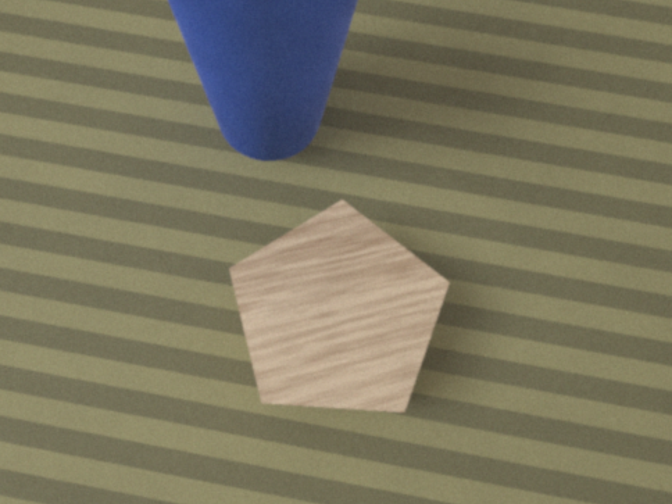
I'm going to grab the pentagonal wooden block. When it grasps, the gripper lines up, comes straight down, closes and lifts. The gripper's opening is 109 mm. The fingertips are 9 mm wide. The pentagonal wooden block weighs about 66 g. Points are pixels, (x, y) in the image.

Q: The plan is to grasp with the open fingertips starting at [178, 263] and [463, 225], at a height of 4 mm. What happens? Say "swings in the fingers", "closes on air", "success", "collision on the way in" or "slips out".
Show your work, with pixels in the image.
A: Way in: clear.
The fingers overlap it by 31 mm from their tips.
They meet a corner or a slope.
That's too steep for friction to hold.
Answer: slips out
